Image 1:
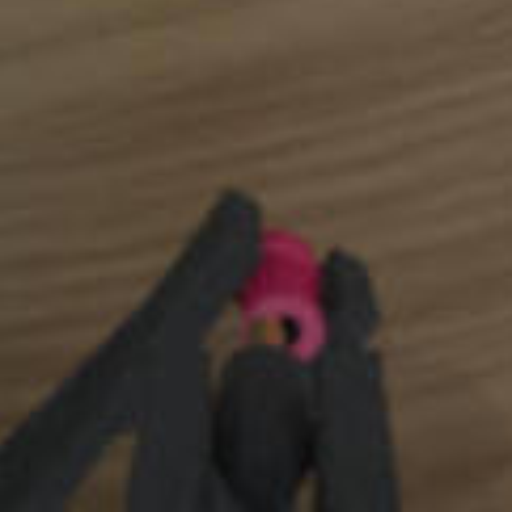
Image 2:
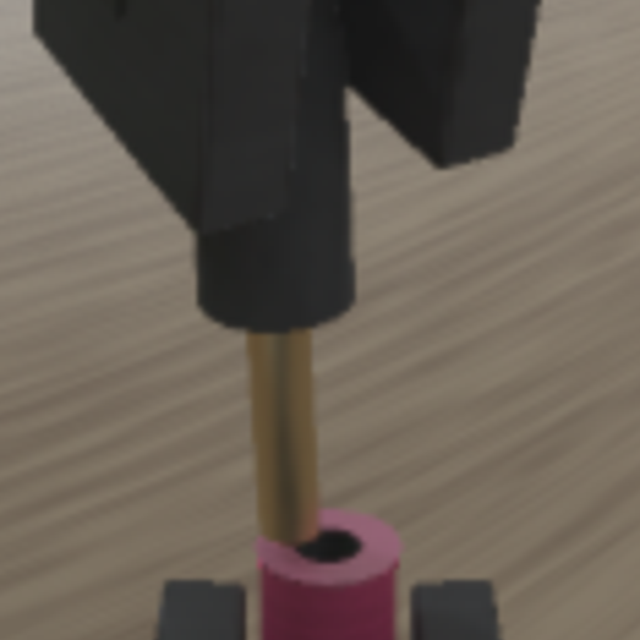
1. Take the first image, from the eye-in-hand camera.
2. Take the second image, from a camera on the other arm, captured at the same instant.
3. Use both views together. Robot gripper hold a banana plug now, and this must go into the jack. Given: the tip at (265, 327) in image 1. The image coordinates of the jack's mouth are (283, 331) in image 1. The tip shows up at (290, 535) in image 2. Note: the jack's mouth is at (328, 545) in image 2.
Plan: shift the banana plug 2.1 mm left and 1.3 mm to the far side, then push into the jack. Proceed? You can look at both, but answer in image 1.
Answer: Not yet. That move goes the wrong way. Tilt the banana plug's back end 3° right, pivoting on its tip. Move the banana plug 2.1 mm right and 1.3 mm to the far side. Then slide it straight in.
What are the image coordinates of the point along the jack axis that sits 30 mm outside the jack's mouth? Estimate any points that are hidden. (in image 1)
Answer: (302, 431)
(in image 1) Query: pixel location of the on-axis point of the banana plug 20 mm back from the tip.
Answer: (264, 390)
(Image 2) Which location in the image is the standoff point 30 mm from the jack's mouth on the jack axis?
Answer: (328, 130)
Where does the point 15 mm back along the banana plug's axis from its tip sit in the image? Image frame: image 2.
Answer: (278, 340)
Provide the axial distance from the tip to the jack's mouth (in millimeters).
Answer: 1.1 mm
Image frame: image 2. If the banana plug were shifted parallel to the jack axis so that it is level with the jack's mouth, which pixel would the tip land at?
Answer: (290, 548)
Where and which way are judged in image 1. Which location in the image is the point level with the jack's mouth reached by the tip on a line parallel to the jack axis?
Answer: (264, 324)
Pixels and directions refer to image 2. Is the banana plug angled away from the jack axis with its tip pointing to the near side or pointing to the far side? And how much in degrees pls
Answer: far side, 2°
